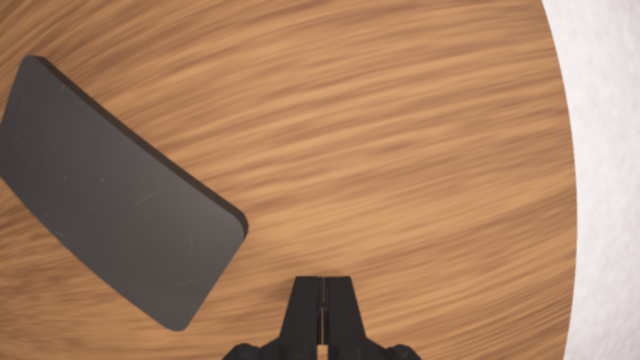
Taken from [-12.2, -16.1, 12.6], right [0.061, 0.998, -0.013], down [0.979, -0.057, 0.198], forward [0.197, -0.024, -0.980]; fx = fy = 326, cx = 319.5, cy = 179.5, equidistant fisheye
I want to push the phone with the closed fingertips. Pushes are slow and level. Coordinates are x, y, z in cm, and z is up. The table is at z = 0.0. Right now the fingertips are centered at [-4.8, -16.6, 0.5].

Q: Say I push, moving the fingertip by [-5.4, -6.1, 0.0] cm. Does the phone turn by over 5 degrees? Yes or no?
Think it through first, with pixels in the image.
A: The push goes from [323, 293] to [168, 178].
In the image, it goes mostly left.
The center of mass is at [88, 189].
The push's line passes above the center of mass.
Pushing left, above the center of mass, turns it counterclockwise.
Answer: Yes

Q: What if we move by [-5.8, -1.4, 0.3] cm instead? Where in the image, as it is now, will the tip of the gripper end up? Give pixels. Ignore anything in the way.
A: [276, 161]

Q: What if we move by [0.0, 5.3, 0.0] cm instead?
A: [443, 282]

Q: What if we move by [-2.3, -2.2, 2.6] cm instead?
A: [251, 276]
